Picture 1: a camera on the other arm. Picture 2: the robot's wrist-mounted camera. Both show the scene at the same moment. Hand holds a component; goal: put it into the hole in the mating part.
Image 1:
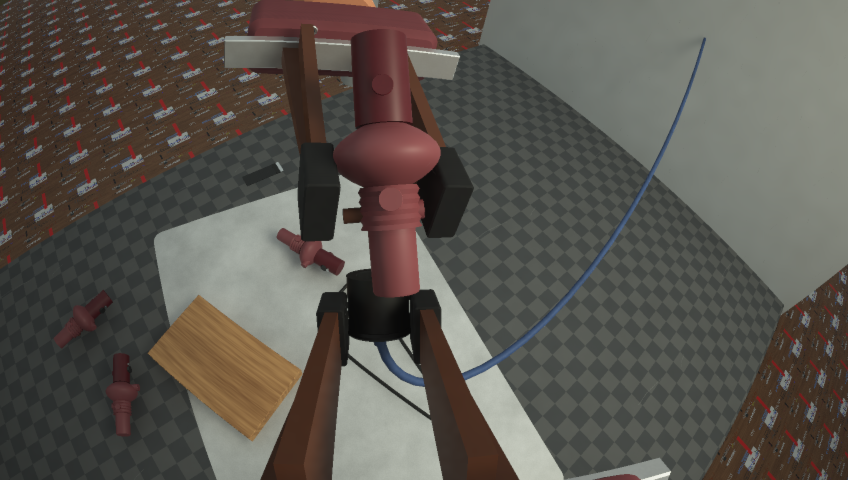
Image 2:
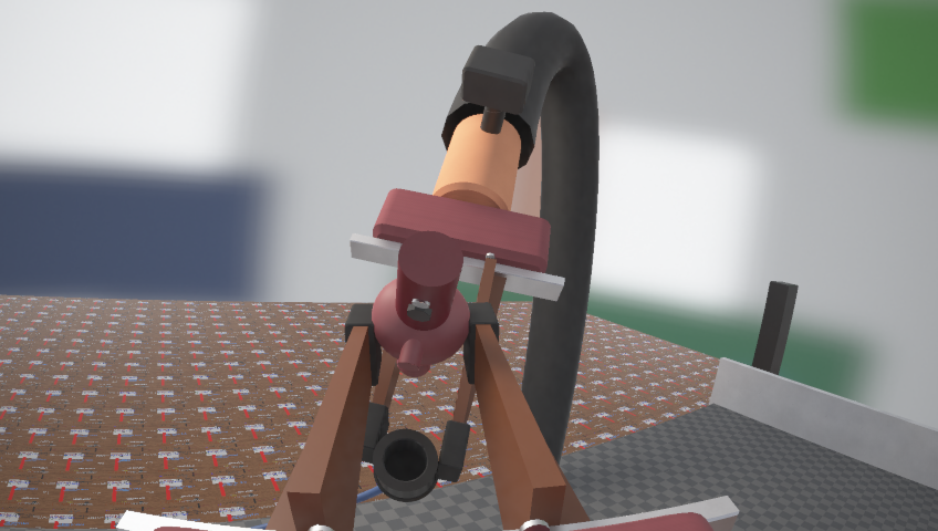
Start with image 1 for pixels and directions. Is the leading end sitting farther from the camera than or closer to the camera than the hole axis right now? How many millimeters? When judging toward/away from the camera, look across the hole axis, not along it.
40.4 mm closer

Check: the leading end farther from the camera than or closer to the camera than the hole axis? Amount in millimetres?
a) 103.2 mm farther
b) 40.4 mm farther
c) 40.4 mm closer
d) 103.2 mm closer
c

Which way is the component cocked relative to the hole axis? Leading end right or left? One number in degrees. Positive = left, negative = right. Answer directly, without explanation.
-3.4

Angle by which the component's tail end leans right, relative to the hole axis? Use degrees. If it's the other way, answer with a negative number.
-3.4

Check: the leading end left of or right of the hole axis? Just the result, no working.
right

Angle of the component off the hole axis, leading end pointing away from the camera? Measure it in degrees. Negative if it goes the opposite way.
-1.9

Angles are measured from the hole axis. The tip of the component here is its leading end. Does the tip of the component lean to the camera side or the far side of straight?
It leans to the camera side, by 1.9°.
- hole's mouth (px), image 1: x=377, y=274
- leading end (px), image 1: x=396, y=292
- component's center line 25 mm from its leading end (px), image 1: x=390, y=211
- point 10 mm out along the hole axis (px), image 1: x=376, y=249
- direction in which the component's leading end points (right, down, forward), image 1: [0.07, 0.99, 0.10]
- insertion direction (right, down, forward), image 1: [0.01, 0.99, 0.13]
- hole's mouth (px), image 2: x=405, y=459
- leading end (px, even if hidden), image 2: x=414, y=361
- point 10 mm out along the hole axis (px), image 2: x=404, y=454
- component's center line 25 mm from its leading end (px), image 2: x=417, y=337
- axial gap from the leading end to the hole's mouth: 2.5 mm
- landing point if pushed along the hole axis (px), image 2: x=414, y=363
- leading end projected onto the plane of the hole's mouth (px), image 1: x=396, y=299

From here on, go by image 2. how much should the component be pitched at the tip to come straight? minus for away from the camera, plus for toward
+2.7°

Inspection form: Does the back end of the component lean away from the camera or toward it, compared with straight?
The back end leans 2.7° toward the camera.
